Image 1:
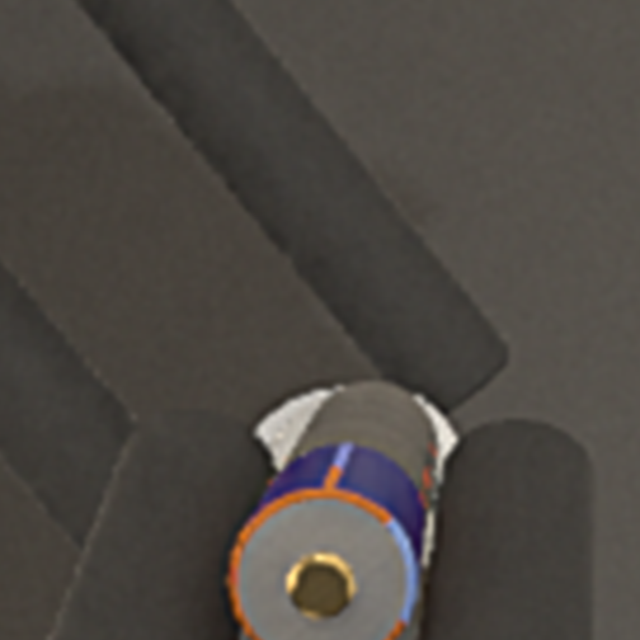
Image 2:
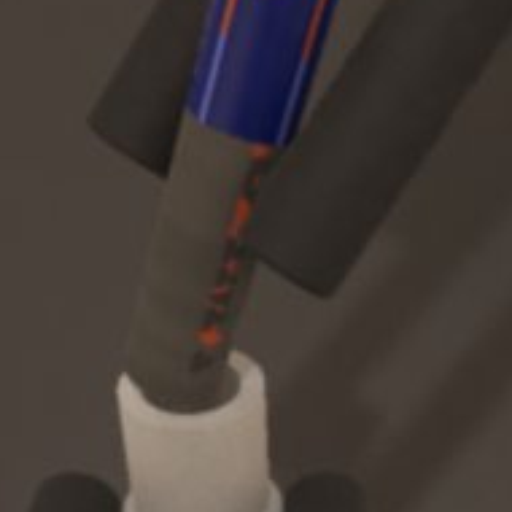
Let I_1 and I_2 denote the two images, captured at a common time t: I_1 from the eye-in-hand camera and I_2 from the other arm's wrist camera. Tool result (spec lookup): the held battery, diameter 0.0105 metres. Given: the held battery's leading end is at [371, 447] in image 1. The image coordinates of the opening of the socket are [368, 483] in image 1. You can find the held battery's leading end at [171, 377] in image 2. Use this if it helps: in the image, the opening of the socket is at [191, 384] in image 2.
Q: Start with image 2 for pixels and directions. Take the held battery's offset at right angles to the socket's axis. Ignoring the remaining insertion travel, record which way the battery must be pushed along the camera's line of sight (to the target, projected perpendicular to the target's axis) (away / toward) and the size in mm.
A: Away, 1.7 mm

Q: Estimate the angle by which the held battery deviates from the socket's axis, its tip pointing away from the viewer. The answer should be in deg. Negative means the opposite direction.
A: -1.3
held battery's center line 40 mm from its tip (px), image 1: [328, 566]
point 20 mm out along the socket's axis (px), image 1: [404, 465]
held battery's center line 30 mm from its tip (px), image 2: [245, 108]
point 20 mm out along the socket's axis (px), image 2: [175, 217]
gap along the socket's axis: 2.3 mm
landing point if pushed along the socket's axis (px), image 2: [173, 395]
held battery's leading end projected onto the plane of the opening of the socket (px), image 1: [368, 449]

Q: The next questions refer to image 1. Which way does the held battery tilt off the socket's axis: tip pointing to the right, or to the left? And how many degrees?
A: right, 10.3°

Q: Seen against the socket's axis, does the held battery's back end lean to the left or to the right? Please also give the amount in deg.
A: left, 10.3°

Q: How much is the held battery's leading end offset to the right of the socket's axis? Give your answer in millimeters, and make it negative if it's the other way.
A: 0.0

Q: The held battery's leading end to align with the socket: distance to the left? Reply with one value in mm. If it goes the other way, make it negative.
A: 0.0
